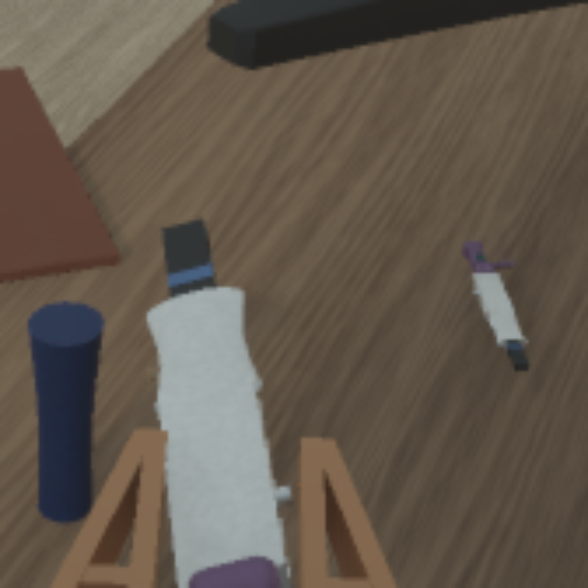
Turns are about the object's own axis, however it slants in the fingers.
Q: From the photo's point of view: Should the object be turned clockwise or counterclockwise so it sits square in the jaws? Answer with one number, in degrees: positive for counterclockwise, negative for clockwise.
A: -15
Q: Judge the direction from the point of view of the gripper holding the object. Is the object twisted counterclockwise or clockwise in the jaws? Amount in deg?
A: Counterclockwise, 15°
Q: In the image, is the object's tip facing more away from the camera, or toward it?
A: Away
